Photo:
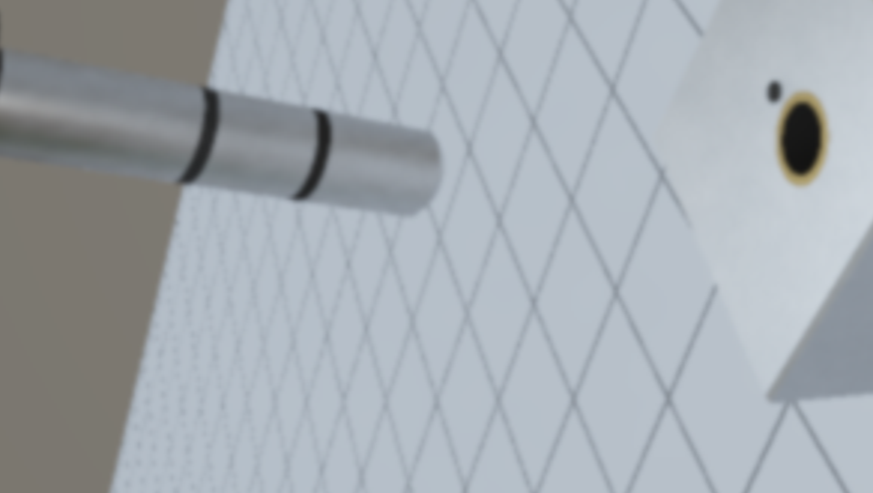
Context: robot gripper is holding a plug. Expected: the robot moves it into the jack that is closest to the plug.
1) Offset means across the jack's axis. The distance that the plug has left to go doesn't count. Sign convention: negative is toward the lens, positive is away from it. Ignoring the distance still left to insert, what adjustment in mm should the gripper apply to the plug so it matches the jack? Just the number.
1

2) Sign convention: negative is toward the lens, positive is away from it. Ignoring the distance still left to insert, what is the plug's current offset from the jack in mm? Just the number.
-1

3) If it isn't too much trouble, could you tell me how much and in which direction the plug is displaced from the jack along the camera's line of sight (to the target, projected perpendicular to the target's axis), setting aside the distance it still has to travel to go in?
1 mm toward the camera

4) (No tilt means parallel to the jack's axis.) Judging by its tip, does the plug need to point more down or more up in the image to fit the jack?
up

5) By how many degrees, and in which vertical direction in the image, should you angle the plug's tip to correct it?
8° up

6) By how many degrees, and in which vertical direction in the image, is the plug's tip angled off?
8° down

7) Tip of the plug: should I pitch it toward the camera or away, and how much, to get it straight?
Toward, 8°

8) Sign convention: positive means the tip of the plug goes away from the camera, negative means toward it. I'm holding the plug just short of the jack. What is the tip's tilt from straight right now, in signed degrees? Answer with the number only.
8

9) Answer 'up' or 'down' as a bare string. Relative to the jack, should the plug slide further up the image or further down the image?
up

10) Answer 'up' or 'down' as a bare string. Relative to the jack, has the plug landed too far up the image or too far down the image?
down

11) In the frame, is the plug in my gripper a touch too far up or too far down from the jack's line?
down
